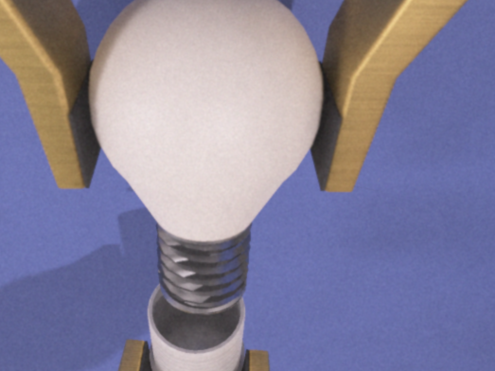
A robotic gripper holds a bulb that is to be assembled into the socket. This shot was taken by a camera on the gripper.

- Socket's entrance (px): (196, 307)
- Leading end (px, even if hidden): (202, 283)
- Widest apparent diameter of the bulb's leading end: 81 px
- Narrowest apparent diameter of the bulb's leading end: 58 px
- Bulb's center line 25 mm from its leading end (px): (203, 212)
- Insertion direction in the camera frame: [0.00, 0.76, 0.65]
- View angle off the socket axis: 31°
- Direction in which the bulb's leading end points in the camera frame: [-0.01, 0.87, 0.48]
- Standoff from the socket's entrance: 12.2 mm
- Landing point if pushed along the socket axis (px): (202, 306)
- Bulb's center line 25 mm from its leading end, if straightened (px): (202, 226)
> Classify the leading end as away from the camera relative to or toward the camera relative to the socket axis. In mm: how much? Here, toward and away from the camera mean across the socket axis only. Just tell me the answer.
0.5 mm away
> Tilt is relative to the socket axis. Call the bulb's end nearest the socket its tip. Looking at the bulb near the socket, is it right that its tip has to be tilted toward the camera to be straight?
No
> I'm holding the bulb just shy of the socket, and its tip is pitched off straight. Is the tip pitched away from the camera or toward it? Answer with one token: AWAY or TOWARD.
TOWARD
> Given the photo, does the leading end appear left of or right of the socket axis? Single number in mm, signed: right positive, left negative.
2.0
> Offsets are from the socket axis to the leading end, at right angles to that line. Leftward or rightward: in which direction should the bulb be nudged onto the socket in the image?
Leftward
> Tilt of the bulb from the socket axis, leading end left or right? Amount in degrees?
1° left
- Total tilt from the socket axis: 12°
